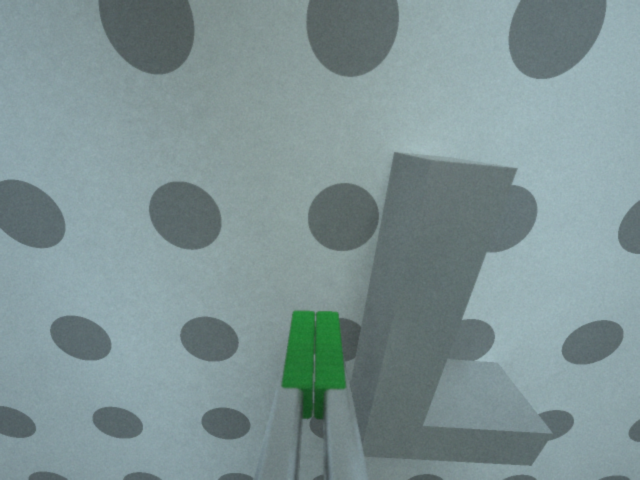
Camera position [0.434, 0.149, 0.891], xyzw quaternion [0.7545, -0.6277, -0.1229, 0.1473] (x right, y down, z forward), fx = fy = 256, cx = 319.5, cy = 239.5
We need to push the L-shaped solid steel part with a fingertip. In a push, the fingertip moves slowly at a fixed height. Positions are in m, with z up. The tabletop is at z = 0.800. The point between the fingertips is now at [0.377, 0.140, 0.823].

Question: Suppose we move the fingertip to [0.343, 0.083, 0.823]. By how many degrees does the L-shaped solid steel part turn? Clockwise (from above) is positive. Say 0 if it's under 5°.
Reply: -18

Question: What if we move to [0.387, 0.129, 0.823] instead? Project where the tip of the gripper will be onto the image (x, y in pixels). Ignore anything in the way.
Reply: [357, 305]

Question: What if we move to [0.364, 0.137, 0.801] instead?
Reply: [318, 314]

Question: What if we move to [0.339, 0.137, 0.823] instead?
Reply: [306, 403]
